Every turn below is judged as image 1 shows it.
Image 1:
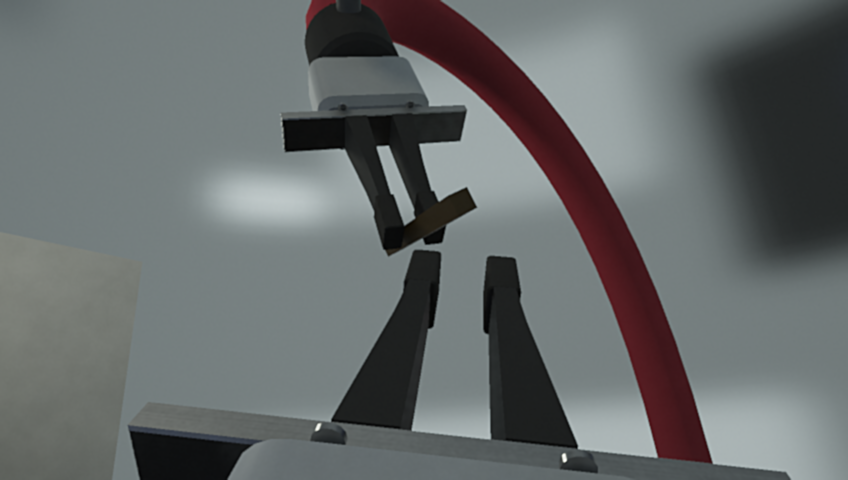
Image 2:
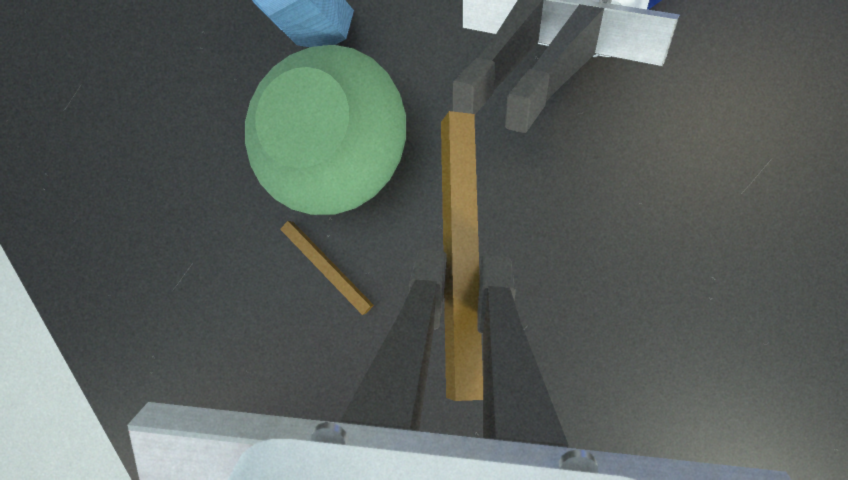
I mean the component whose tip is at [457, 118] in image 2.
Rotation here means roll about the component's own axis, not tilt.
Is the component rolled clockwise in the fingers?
no
